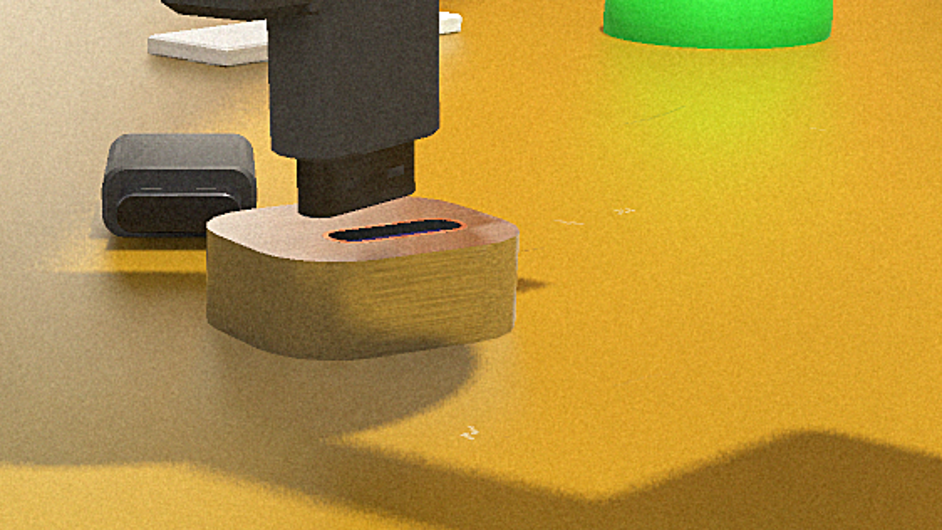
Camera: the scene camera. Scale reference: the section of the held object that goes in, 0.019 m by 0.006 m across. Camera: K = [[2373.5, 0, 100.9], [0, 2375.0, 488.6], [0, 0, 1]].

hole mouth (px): (395, 230)

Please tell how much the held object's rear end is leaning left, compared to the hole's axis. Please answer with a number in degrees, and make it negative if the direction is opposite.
2

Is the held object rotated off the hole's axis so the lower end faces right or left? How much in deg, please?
right, 2 deg
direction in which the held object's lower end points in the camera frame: [0.06, 0.93, 0.35]

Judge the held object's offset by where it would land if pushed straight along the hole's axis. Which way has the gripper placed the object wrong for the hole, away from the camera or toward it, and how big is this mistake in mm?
Toward the camera, 4.4 mm.
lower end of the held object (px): (357, 202)
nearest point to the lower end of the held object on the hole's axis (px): (396, 196)

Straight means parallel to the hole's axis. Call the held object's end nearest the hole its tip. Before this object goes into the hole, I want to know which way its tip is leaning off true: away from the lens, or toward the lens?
Away from the lens

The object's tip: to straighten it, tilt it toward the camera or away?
Toward, by 2°.
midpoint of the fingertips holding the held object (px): (345, 1)

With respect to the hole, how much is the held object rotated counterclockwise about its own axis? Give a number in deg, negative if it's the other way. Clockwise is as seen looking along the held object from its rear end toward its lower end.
14
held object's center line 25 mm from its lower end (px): (353, 9)
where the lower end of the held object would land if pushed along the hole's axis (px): (356, 237)
